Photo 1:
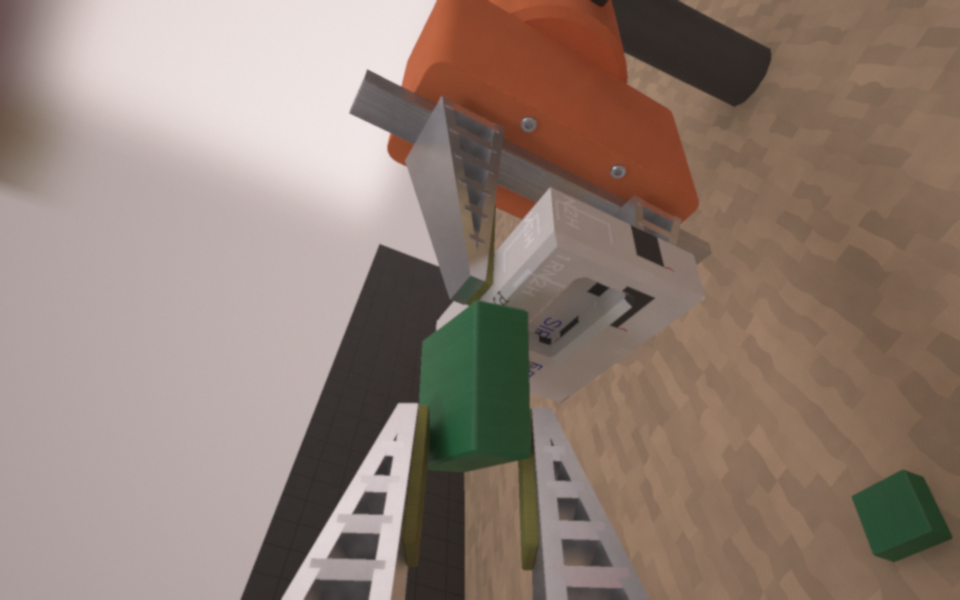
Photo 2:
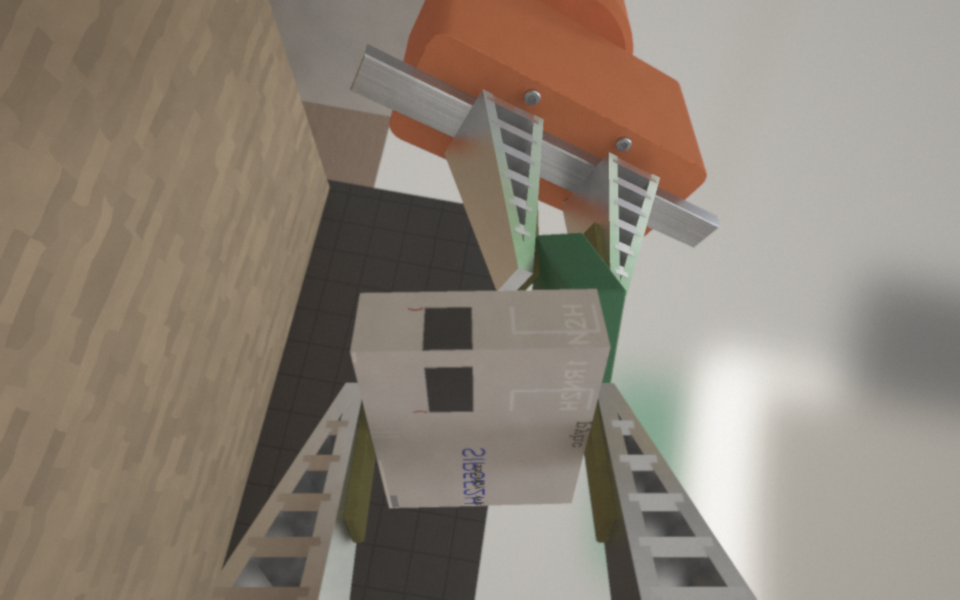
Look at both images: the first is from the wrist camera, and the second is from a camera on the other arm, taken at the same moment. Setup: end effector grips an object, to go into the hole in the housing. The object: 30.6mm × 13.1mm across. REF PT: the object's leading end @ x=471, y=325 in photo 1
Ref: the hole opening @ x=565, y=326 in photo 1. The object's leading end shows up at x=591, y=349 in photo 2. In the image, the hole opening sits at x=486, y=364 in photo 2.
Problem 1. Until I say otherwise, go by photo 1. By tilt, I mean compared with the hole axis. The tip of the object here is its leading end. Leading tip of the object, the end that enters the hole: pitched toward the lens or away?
Toward the lens
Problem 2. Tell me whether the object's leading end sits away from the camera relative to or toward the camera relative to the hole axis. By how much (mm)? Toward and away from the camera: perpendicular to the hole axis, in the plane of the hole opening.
10.5 mm toward
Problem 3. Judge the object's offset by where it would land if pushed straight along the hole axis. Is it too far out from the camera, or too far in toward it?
Too far in toward the camera, 10.5 mm.
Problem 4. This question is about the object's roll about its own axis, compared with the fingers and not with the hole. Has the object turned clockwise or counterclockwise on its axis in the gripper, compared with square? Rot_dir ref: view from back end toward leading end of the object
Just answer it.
clockwise
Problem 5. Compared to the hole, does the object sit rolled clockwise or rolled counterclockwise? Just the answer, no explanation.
counterclockwise
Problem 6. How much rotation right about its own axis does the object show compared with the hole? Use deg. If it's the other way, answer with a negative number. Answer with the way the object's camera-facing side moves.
-2
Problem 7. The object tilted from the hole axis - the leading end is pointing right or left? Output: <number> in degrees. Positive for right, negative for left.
1
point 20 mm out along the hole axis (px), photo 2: x=483, y=298
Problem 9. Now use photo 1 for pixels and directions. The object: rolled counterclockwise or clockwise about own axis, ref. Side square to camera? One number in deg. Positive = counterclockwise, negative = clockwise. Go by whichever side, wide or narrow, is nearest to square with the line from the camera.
-25
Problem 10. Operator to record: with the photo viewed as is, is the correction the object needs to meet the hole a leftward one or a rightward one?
Rightward
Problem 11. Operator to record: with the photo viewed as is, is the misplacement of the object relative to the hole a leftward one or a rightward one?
Leftward
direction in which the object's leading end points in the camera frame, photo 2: [0.17, 0.51, -0.84]
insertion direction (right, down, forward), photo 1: [0.02, -0.78, 0.63]
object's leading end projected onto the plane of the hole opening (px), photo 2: x=596, y=372
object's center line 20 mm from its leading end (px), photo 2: x=566, y=304
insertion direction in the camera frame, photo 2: [0.03, 0.71, -0.70]
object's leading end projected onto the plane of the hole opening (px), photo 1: x=472, y=303
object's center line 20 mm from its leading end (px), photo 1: x=470, y=411
